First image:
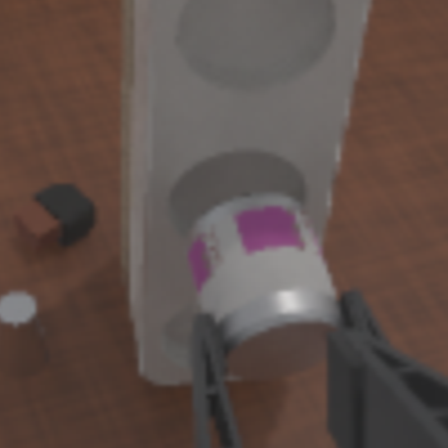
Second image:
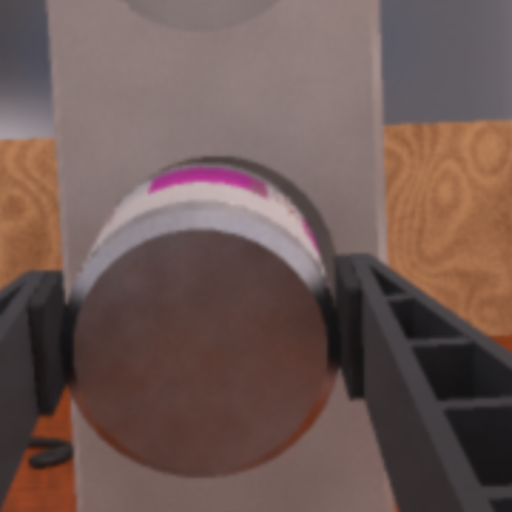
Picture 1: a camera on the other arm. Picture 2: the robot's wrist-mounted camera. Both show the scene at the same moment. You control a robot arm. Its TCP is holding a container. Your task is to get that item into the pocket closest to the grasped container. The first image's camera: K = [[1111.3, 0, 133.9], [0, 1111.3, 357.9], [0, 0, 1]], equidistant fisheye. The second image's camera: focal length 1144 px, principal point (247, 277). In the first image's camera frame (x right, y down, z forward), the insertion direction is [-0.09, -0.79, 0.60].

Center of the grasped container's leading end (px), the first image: (245, 227)
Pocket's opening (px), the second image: (217, 277)
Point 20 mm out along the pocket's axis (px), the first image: (248, 251)
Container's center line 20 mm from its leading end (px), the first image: (262, 284)
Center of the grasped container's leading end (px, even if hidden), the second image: (206, 272)
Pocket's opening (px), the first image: (237, 202)
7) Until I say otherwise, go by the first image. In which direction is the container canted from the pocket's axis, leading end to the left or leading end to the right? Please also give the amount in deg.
4° left
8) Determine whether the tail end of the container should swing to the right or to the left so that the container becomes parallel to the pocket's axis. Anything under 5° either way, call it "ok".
ok
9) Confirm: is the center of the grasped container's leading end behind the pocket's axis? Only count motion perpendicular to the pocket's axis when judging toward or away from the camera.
No
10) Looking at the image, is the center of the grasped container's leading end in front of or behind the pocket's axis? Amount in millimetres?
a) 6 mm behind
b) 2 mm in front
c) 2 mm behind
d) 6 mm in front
b
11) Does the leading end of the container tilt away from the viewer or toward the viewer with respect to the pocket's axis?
Toward
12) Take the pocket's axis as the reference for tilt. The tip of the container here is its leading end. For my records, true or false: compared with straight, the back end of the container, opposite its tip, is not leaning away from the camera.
False
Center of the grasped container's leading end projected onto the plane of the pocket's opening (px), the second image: (216, 265)
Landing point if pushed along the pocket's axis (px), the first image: (238, 197)
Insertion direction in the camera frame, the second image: [0.11, -0.10, 0.99]
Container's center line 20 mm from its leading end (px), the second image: (204, 305)
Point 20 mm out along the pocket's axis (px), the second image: (200, 290)
